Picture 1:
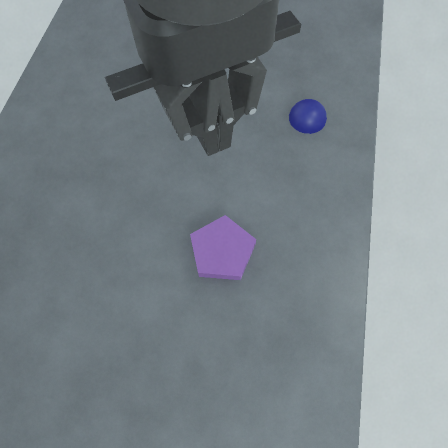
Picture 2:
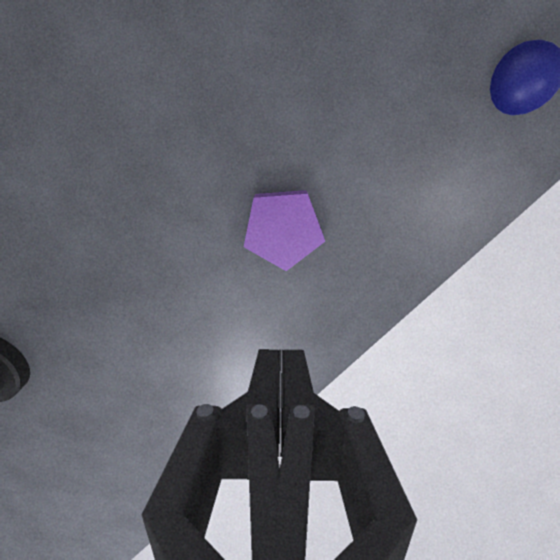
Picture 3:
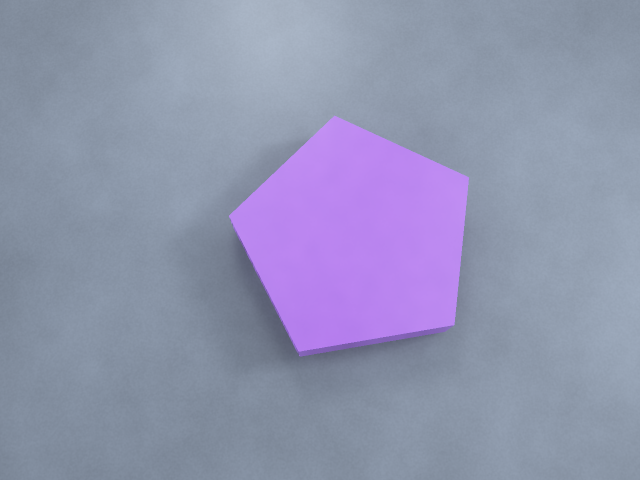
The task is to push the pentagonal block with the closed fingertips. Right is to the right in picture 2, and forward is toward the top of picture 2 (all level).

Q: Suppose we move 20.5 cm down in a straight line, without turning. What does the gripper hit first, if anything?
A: The pentagonal block
